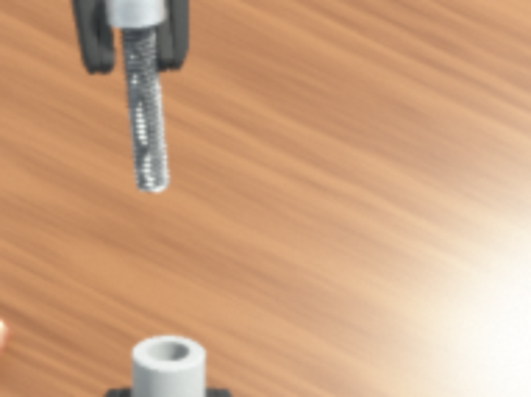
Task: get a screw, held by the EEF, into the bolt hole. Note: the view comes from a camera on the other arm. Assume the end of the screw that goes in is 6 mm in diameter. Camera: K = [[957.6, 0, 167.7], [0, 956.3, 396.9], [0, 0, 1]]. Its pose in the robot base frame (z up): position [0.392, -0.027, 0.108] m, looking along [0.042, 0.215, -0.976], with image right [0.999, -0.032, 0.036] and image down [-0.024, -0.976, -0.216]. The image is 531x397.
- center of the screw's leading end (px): (152, 185)
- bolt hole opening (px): (168, 351)
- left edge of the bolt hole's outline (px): (145, 351)
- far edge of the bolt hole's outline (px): (168, 341)
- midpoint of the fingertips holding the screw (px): (135, 68)
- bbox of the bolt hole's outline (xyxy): [146, 341, 190, 361]
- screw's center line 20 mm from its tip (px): (141, 72)
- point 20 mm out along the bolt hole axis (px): (168, 238)
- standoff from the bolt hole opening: 22.3 mm
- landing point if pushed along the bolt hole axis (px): (153, 302)
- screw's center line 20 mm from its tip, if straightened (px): (151, 68)
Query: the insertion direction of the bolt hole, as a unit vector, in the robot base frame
[0.00, -0.74, -0.67]
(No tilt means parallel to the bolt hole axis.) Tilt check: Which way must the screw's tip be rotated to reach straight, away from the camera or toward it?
The tip must be rotated 7° toward the camera.
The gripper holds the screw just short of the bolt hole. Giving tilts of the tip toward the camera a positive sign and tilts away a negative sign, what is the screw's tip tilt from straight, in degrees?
-7°
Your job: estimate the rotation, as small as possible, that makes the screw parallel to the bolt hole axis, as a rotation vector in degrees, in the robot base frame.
[-7, 3, -4]
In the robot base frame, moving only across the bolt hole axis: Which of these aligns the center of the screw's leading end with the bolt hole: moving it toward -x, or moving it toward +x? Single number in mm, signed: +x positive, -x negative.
+1.8
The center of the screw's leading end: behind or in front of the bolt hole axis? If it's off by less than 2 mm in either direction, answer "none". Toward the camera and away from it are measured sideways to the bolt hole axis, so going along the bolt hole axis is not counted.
behind
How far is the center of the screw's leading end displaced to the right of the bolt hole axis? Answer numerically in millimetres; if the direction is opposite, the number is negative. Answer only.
-2.6
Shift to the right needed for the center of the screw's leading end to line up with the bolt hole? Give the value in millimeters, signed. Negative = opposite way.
+2.6
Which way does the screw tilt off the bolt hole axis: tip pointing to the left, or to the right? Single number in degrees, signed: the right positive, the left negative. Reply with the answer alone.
+5
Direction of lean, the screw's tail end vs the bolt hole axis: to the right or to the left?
left
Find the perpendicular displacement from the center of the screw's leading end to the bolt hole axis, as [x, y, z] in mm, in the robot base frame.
[1.8, -13.8, 15.4]
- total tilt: 8°
